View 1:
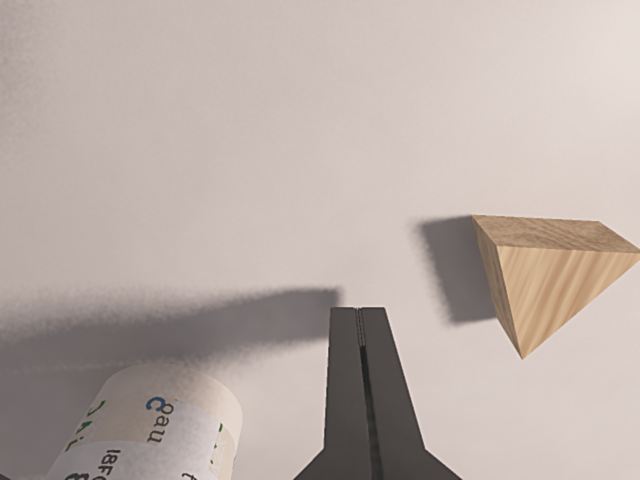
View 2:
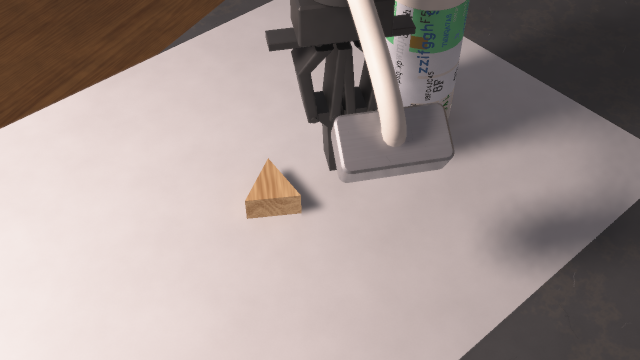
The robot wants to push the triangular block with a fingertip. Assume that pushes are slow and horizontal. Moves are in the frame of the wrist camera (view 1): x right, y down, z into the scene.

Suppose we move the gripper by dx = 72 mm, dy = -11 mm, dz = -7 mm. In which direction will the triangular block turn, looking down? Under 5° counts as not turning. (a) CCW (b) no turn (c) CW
a

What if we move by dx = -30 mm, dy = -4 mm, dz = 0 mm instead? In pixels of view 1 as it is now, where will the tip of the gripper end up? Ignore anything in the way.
(266, 321)
